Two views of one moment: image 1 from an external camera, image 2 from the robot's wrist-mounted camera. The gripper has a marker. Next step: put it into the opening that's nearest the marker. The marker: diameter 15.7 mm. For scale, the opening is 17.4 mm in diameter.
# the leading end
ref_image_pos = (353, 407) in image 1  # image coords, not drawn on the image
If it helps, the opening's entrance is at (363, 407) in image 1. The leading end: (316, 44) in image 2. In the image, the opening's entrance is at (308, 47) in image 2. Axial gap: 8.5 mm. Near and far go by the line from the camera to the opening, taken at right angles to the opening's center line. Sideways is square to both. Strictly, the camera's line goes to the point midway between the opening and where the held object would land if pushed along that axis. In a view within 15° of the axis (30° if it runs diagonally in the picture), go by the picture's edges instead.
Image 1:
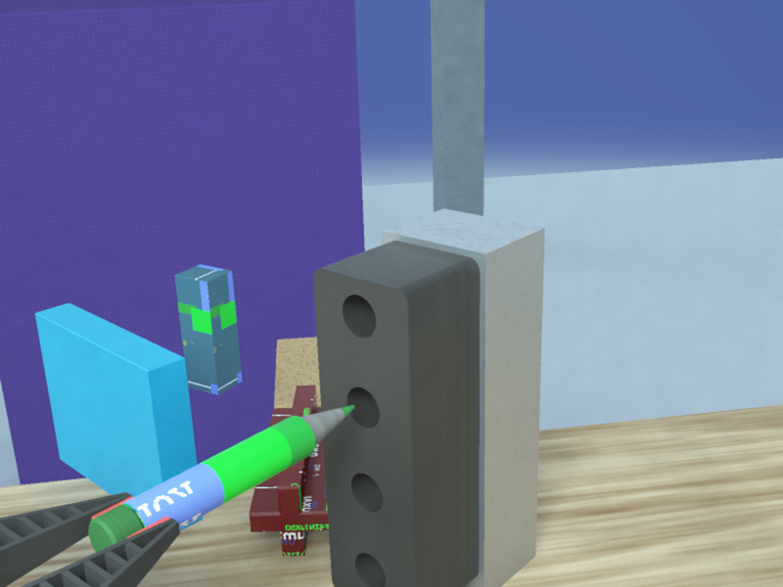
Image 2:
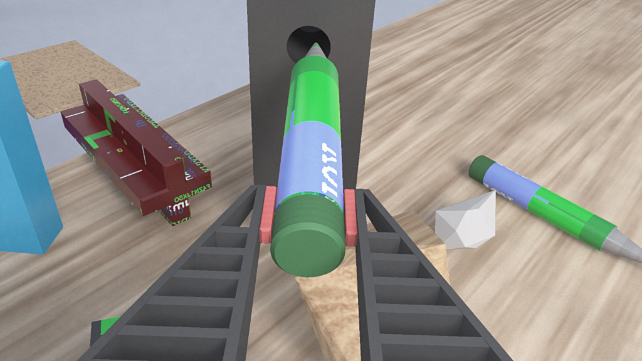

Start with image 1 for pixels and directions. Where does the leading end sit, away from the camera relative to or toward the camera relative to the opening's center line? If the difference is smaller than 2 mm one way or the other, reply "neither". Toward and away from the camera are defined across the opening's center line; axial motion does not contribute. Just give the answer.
Toward
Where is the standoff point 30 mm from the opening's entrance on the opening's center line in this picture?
(308, 437)
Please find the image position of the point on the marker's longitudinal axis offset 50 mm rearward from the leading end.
(255, 460)
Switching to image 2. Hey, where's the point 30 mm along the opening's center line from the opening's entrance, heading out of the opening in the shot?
(306, 80)
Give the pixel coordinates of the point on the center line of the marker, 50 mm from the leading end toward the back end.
(313, 109)
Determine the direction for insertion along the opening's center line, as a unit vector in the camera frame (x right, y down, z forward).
[0.01, -0.59, 0.81]
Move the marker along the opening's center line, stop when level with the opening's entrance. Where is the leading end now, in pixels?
(316, 36)
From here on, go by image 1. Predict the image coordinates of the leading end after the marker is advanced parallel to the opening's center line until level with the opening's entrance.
(367, 399)
